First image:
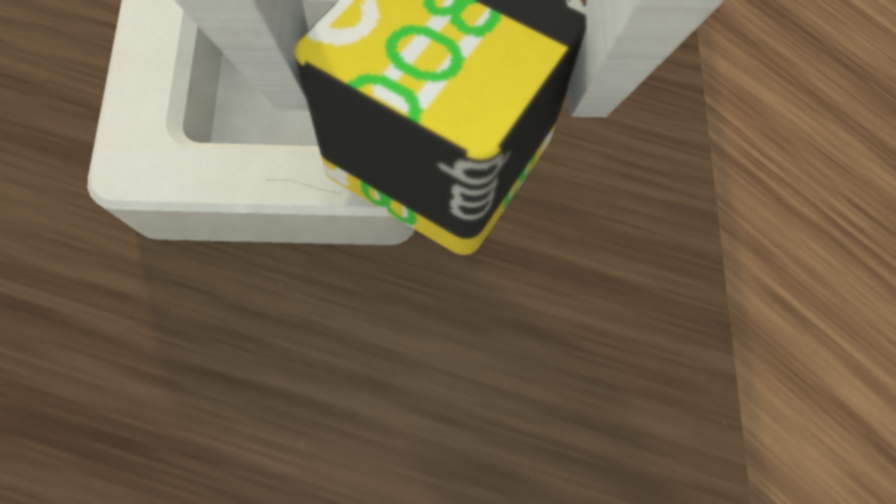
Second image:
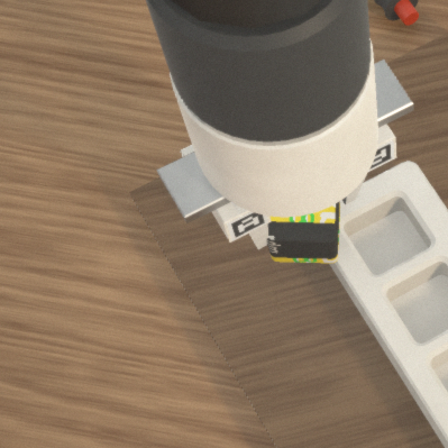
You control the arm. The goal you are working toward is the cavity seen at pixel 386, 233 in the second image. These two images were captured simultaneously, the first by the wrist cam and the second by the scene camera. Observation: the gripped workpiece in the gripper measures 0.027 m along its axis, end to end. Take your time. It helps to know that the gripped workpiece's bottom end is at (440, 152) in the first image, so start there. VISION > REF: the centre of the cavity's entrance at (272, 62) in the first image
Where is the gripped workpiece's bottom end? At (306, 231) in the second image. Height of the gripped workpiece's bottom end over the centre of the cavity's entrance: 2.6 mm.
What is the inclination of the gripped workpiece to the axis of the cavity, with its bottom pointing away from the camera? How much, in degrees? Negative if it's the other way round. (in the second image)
8

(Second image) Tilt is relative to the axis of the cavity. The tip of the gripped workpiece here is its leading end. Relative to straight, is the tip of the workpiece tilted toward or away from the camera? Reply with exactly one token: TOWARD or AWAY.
AWAY

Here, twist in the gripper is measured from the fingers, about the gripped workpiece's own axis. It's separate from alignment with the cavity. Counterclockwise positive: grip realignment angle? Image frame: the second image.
+31°

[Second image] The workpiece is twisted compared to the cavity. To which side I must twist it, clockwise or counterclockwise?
Counterclockwise

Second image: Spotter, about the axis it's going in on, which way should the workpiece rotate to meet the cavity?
Counterclockwise

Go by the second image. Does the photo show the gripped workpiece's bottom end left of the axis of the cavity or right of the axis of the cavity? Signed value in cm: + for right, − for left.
-3.31

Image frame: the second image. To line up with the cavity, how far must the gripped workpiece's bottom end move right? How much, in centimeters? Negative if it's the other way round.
3.31

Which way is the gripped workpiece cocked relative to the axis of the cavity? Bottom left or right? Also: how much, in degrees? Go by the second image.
2 degrees left

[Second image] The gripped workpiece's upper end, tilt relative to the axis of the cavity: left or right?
Right

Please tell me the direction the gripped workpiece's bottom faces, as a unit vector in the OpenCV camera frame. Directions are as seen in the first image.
[-0.05, 0.41, 0.91]

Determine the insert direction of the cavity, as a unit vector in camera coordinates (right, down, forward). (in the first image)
[-0.04, 0.28, 0.96]

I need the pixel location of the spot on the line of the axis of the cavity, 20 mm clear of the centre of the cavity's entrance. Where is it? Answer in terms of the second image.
(383, 210)

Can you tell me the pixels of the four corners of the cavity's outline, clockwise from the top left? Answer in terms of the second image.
(340, 223), (399, 191), (433, 243), (374, 275)

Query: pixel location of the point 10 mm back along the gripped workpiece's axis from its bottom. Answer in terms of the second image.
(304, 223)

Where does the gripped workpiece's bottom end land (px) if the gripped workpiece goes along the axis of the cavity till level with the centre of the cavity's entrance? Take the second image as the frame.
(306, 234)

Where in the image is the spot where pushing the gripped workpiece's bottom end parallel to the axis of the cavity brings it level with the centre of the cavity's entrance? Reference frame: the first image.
(439, 159)

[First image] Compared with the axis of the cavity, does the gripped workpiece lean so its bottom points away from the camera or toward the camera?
Toward

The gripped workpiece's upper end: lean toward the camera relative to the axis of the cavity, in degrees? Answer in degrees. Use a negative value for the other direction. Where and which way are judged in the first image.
-8
